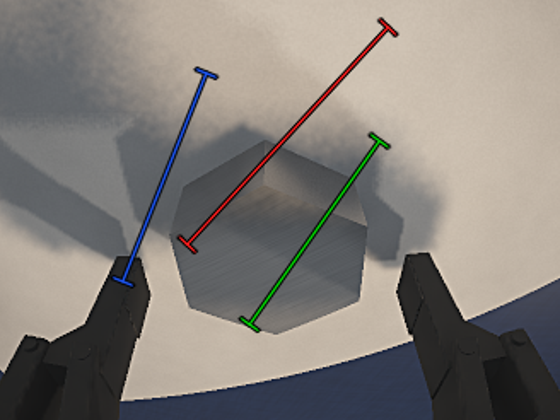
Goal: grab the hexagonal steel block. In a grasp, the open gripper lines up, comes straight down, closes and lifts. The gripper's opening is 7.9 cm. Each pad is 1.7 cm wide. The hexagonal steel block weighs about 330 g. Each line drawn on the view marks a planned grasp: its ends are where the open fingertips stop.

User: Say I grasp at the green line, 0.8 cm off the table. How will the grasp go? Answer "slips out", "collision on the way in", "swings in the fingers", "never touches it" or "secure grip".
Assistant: secure grip
